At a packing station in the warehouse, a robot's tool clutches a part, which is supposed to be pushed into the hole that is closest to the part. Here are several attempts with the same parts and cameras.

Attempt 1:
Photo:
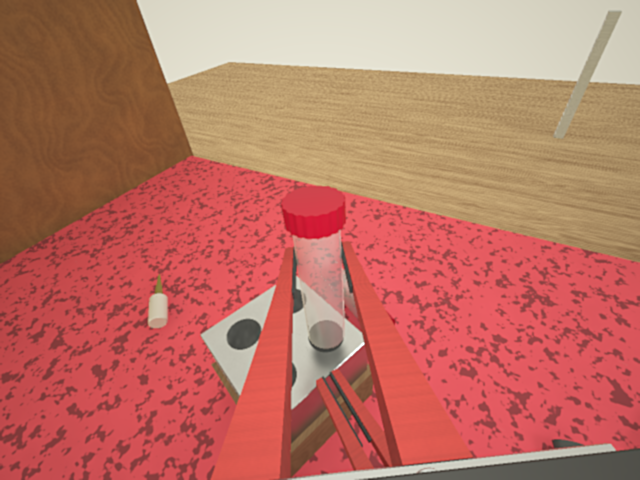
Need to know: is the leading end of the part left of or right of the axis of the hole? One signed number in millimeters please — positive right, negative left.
0.6

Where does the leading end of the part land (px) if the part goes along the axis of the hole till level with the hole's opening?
(327, 343)

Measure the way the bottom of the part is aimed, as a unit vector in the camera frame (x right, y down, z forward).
[0.08, 0.81, 0.58]

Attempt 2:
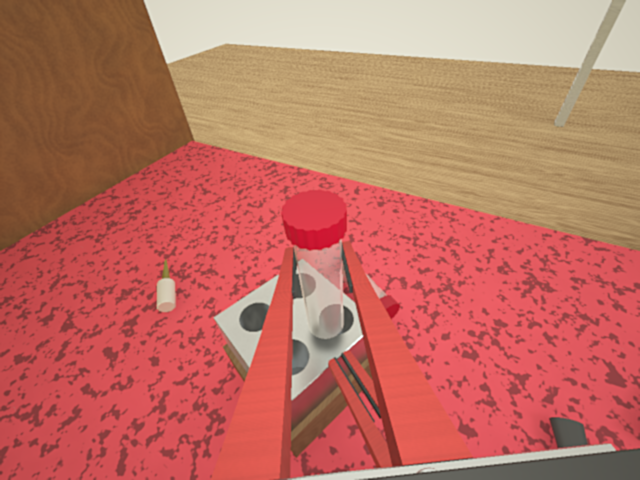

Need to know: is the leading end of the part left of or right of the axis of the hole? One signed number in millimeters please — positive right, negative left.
-7.7

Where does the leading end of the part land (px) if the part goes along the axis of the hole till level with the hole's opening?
(326, 329)

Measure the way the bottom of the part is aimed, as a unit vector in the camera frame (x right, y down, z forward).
[0.07, 0.72, 0.69]

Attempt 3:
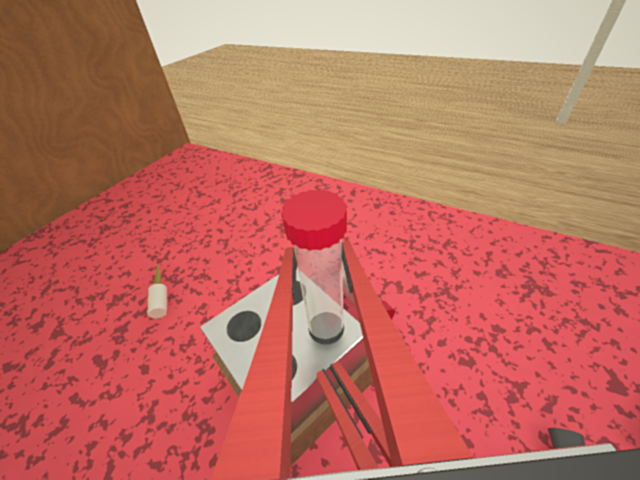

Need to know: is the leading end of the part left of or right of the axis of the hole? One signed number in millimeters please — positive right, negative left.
0.0

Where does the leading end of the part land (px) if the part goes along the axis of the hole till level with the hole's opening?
(326, 327)

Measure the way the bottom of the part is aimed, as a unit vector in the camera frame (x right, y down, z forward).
[0.07, 0.72, 0.69]

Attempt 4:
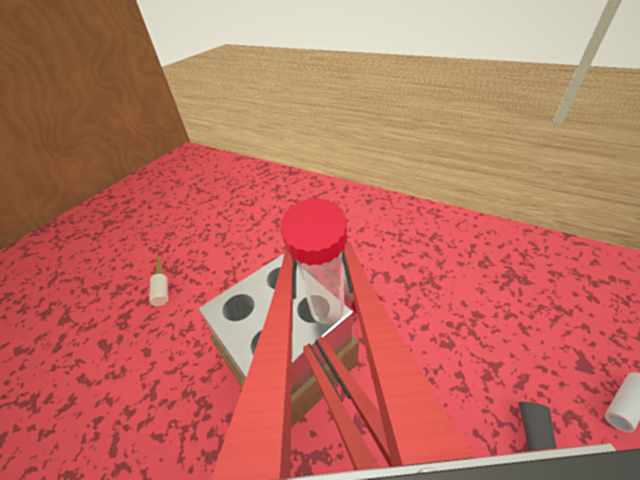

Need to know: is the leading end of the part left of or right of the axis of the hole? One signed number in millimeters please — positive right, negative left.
10.4

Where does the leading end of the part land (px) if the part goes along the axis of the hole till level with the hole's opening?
(328, 317)

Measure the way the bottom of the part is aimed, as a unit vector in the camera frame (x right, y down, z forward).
[0.08, 0.57, 0.82]

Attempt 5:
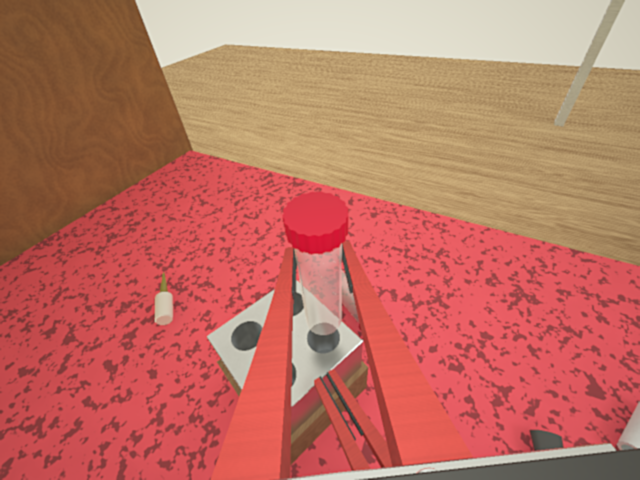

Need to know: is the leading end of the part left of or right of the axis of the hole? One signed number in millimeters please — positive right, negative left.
1.8

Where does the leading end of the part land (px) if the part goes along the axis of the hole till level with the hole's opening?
(325, 338)

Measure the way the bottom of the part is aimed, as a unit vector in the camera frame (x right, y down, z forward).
[0.05, 0.68, 0.73]

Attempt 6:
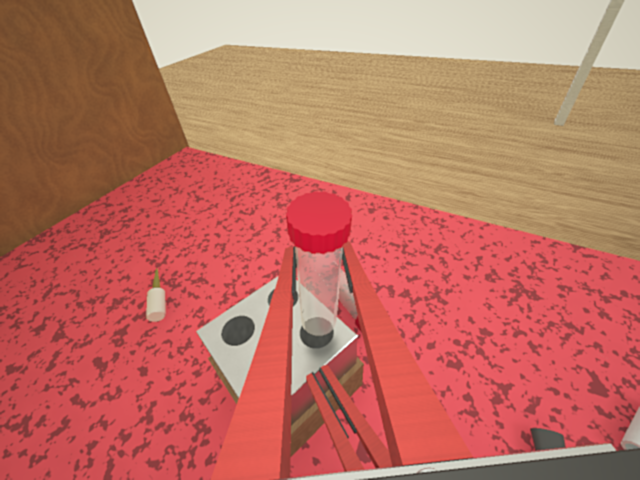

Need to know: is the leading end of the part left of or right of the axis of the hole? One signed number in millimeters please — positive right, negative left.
2.7

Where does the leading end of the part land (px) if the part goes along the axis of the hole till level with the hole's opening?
(320, 331)

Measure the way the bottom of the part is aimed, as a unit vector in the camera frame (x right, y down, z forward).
[-0.01, 0.69, 0.73]
